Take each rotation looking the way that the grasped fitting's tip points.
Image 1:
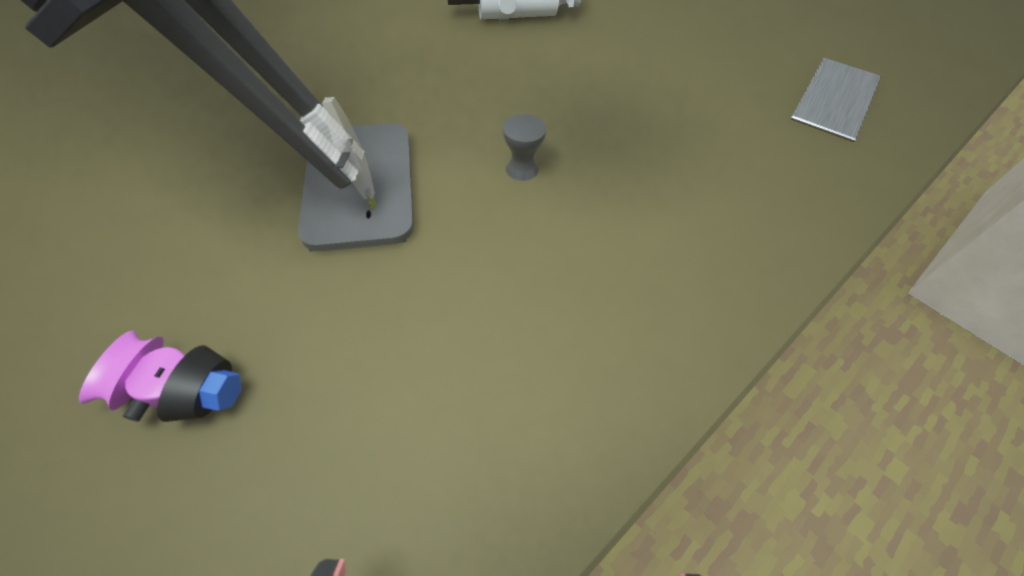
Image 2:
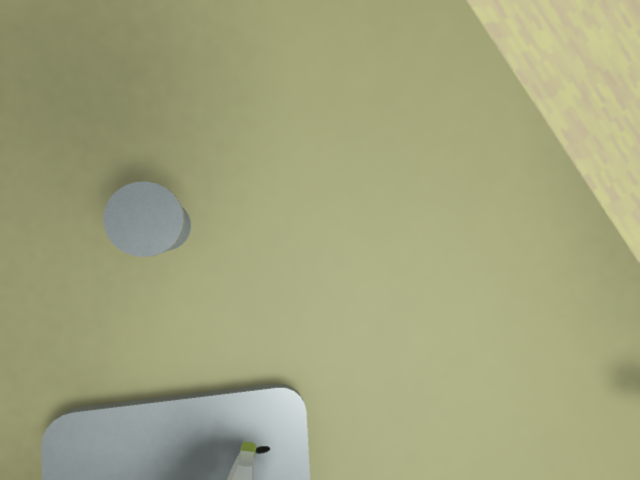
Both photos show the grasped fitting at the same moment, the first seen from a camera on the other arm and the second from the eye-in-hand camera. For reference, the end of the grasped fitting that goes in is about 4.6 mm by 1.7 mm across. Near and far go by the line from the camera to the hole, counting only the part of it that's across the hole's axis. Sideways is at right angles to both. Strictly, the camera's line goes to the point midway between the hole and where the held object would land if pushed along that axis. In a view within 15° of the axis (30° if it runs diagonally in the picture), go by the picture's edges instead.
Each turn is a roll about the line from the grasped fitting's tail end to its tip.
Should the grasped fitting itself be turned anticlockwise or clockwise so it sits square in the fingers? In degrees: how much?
Anticlockwise, 4°

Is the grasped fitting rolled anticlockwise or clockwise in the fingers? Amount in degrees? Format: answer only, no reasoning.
Clockwise, 4°
